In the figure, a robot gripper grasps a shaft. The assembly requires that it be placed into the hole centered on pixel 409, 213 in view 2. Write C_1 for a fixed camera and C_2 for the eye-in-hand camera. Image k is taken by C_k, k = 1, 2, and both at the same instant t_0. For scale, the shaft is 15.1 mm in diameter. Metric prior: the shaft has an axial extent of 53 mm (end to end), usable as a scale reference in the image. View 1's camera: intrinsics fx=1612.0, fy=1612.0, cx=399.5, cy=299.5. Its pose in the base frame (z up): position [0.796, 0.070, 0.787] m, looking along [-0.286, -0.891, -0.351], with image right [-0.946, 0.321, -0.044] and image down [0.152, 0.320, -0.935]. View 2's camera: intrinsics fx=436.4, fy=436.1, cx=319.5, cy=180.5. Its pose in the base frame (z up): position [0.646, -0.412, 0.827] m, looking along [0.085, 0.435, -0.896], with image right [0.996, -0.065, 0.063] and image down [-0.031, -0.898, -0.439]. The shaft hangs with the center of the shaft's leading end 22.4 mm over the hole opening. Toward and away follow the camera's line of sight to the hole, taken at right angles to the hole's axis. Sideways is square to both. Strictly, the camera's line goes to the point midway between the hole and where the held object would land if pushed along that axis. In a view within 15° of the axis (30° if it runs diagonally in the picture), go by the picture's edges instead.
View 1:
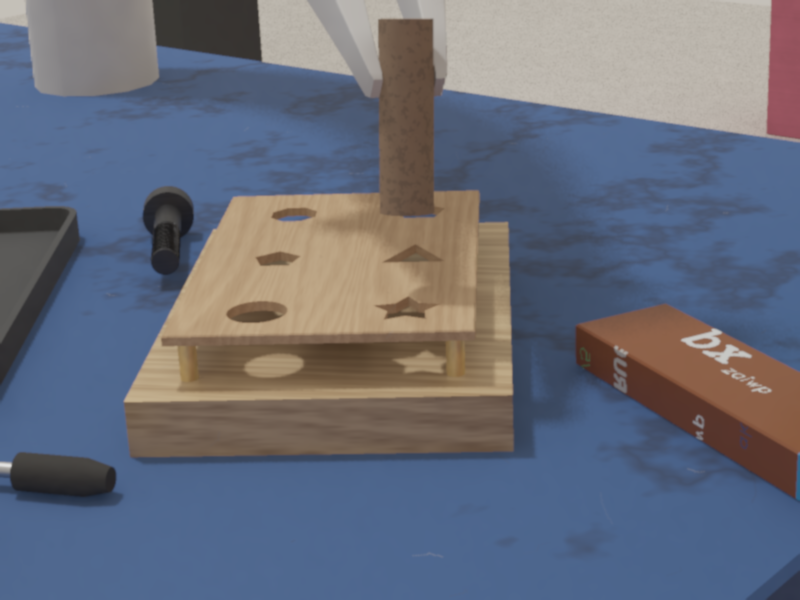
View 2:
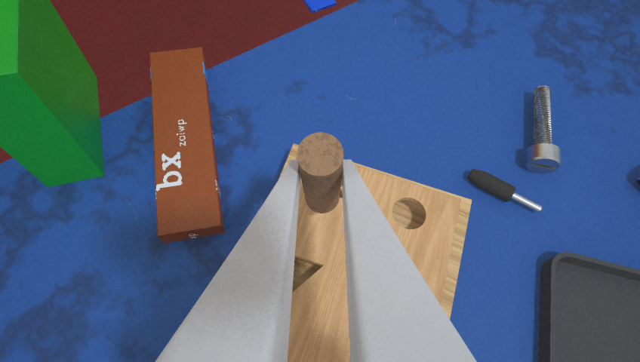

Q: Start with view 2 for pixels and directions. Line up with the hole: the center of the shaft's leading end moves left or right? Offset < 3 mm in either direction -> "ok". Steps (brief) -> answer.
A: Tip at (322, 196), hole at (409, 213)
Gap along the axis ≈ 22.4 mm
Pushed straight in, it lands at (319, 215)
Its miss has a component of 82.2 px left
Scale that way ≈ 2.07 px/mm
Offset = 82.2 / 2.07 = 39.7 mm
So: right
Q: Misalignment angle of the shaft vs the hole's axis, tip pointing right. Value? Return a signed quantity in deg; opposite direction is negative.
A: 1
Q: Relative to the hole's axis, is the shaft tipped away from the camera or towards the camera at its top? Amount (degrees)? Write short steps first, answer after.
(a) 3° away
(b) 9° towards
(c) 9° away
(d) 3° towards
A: If it were straight, the shaft would be seen about 24° from end-on
It's seen about 15° from end-on
Its top leans 24 - 15 = 9° towards the camera, so its tip points away from the camera
So: b
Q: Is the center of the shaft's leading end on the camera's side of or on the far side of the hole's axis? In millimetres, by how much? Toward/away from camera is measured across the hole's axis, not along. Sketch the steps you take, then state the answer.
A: View 2: tip at (322, 196), hole at (409, 213)
View 1: tip at (407, 212), hole at (256, 311)
Let g be the gap along the axis, d the offset away from view 2's camera, and s the offset to the right in view 2
s ≈ -39.8 mm
In view 2 it looks -14.5 mm out along the axis: 0.45 g + 0.88 d + 0.18 s = -14.5
In view 1 it looks 24.1 mm out along the axis: 0.94 g - 0.34 d + 0.09 s = 24.1
Solving: g = 22.3 mm, d = -19.7 mm
So: camera's side, 19.7 mm
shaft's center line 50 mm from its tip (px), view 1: (405, 29)
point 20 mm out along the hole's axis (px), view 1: (251, 242)
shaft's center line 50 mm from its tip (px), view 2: (320, 157)
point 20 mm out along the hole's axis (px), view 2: (420, 196)
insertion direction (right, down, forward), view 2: [-0.06, 0.44, 0.90]
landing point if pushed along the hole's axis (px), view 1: (410, 288)
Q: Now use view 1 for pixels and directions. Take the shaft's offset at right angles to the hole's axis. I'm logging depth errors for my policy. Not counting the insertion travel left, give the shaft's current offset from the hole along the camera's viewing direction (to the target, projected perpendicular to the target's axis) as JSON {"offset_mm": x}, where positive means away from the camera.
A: {"offset_mm": 11.2}
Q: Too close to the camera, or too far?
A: Too far.
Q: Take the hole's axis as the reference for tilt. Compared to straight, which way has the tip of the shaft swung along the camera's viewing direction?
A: Toward the camera
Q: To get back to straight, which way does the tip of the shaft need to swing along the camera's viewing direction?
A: Away from the camera
